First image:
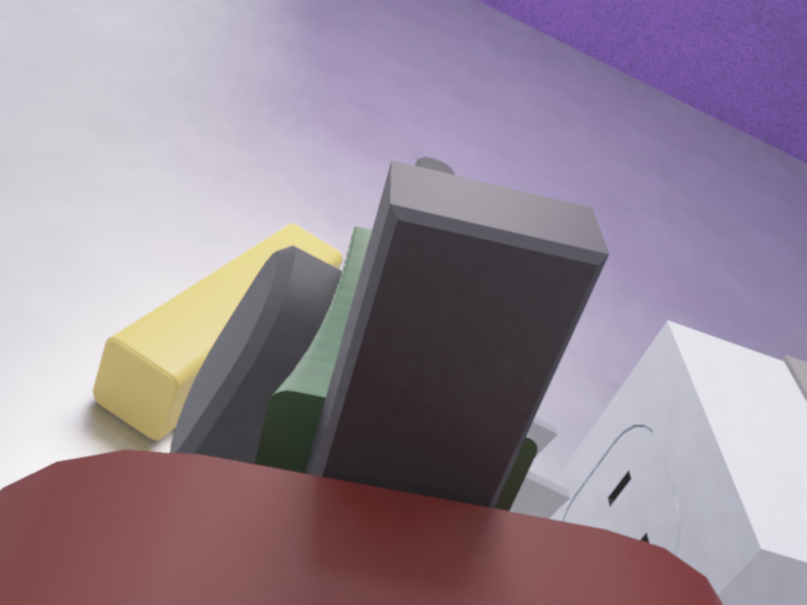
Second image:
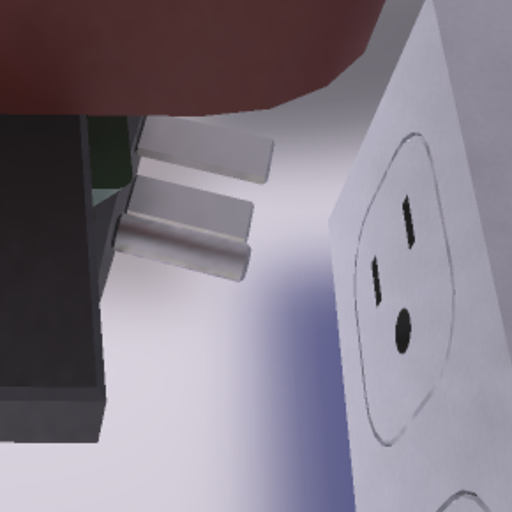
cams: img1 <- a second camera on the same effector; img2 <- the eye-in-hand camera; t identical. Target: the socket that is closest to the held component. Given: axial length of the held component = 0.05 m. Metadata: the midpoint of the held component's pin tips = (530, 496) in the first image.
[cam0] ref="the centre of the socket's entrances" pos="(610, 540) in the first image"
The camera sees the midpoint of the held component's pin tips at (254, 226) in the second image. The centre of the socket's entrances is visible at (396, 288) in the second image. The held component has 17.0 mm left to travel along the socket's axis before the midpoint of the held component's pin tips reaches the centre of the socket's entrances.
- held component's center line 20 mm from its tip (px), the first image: (415, 442)
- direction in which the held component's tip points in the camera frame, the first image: [0.85, 0.44, 0.29]

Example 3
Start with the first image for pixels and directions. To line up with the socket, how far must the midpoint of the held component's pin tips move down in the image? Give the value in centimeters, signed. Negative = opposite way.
+0.28
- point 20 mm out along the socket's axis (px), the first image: (494, 506)
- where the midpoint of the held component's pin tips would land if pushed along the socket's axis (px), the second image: (396, 241)

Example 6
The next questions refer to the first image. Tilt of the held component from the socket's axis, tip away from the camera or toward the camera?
away

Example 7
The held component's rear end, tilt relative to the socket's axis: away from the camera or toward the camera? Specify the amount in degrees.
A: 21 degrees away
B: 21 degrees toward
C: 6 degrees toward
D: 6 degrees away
C

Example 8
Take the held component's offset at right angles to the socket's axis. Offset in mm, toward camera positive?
5.1 mm

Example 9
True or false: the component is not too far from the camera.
True
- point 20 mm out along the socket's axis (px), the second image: (227, 268)
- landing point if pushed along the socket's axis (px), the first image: (631, 526)
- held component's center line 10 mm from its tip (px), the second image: (174, 206)

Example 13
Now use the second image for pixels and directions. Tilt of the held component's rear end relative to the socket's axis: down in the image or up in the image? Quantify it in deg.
up, 8 degrees

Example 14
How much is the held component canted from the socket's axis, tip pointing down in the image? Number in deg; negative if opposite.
+8
